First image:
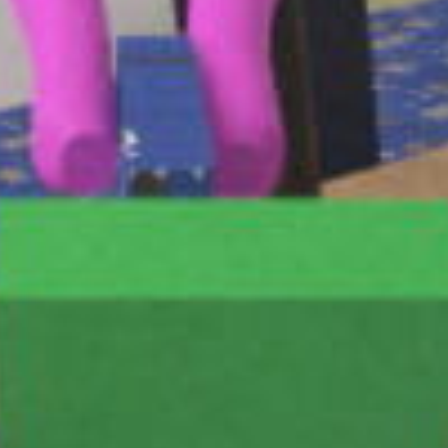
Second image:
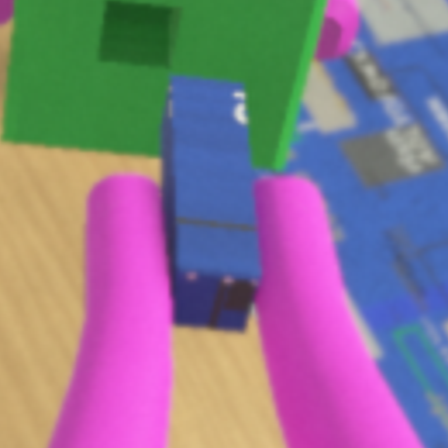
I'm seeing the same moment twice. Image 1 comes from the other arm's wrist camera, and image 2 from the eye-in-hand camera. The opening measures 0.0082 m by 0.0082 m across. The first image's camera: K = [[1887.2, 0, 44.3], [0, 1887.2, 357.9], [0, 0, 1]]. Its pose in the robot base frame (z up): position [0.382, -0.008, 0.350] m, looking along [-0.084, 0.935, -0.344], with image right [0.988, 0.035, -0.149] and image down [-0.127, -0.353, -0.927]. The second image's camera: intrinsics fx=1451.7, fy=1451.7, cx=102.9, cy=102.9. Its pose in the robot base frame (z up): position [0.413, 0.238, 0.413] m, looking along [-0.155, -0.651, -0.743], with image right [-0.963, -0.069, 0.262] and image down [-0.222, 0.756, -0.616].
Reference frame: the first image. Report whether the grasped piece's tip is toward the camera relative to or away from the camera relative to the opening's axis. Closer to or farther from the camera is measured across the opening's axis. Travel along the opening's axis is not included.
toward
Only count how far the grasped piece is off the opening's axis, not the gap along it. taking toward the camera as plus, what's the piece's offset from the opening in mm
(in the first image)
+2.5 mm
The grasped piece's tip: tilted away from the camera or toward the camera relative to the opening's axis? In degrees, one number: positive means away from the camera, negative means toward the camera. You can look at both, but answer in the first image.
0.0
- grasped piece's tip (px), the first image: (169, 205)
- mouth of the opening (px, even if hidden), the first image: (255, 301)
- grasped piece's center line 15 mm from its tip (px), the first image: (160, 127)
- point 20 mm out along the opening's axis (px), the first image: (234, 184)
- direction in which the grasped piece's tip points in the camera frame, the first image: [0.00, 0.53, -0.85]
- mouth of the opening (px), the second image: (139, 34)
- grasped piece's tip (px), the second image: (200, 105)
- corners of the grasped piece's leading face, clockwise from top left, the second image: (171, 72), (242, 81), (228, 136), (159, 128)
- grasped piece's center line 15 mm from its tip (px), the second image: (206, 204)
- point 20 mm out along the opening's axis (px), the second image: (139, 153)
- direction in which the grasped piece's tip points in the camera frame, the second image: [0.02, -0.62, 0.79]
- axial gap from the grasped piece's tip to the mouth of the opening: 13.3 mm
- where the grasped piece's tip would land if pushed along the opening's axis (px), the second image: (195, 29)
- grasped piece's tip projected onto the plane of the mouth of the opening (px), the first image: (178, 285)
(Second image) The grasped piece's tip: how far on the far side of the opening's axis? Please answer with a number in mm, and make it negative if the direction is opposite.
-0.4
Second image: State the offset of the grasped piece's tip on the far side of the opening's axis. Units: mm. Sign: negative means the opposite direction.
-0.4
